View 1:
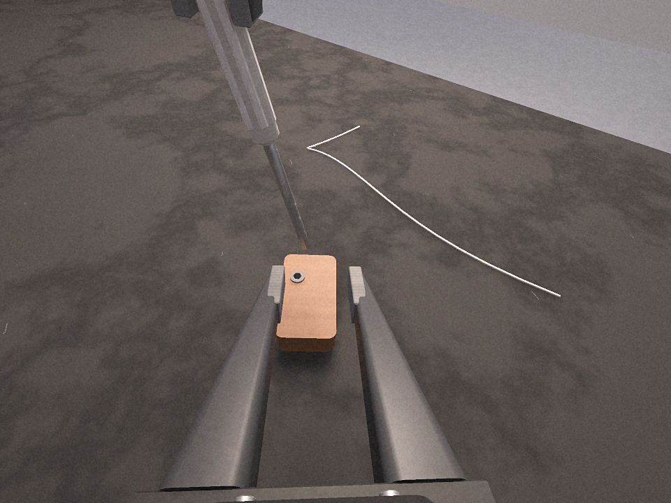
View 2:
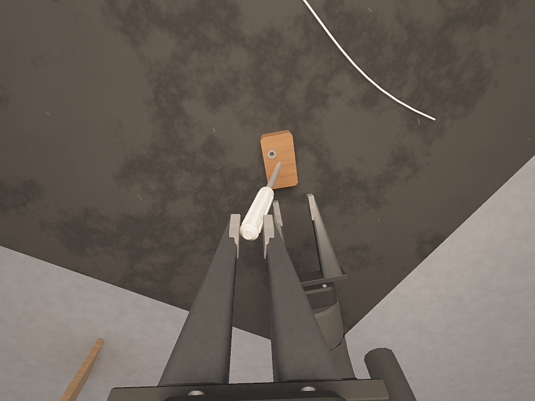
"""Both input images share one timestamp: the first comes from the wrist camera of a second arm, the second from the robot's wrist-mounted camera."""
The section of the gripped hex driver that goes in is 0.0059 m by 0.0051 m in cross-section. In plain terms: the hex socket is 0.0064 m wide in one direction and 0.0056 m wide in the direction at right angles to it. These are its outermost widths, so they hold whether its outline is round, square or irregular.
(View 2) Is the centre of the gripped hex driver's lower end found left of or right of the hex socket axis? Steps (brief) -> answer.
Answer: Tip at (279, 164), hex socket at (271, 154)
Gap along the axis ≈ 36.2 mm
Pushed straight in, it lands at (277, 155)
Its miss has a component of 5.5 px right
Scale that way ≈ 0.78 px/mm
Offset = 5.5 / 0.78 = 7.1 mm
Final answer: right
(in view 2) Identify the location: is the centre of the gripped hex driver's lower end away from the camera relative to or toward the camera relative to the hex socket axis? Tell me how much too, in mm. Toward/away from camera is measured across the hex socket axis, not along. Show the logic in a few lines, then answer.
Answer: View 2: tip at (279, 164), hex socket at (271, 154)
View 1: tip at (306, 246), hex socket at (297, 275)
Let g be the gap along the axis, d the offset away from view 2's camera, and s the offset to the right in view 2
s ≈ 7.0 mm
In view 2 it looks 12.4 mm out along the axis: 0.26 g + 0.96 d - 0.04 s = 12.4
In view 1 it looks 18.6 mm out along the axis: 0.6 g - 0.8 d - 0.05 s = 18.6
Solving: g = 36.1 mm, d = 3.4 mm
Final answer: 3.4 mm away
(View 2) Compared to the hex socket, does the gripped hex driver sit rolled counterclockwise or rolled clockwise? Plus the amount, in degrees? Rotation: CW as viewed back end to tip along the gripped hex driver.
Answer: Hard to tell from this view: somewhere between 23 deg clockwise and 14 deg counterclockwise. A closer look or another angle would help.
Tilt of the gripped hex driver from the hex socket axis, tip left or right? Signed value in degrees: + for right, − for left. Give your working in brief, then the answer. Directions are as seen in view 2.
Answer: Tip at (279, 164)
50 mm back along its center line: (272, 180)
If it were straight, that would be at (283, 179)
The difference has a component of 11.5 px left
At about 1.03 px/mm, that's 11.5 / 1.03 = 11.2 mm
Its back end leans asin(11.2 / 50) = 13° that way, so its tip points right
Final answer: 13
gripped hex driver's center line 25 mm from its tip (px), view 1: (296, 219)
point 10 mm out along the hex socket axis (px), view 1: (296, 267)
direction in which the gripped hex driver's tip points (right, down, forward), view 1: [0.17, 0.65, 0.74]
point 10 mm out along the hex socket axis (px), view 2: (272, 156)
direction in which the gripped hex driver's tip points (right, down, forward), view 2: [0.20, -0.46, 0.86]
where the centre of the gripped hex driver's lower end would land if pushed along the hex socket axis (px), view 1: (306, 279)
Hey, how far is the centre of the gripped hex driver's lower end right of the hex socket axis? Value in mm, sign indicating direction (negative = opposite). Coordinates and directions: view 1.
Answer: 6.8
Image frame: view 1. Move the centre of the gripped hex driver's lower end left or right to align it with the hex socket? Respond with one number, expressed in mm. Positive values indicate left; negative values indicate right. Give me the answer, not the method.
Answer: 6.8
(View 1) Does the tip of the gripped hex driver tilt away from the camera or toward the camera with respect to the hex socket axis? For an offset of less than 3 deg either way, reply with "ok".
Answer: ok
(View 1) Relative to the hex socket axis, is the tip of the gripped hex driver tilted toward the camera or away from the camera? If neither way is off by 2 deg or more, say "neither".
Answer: neither
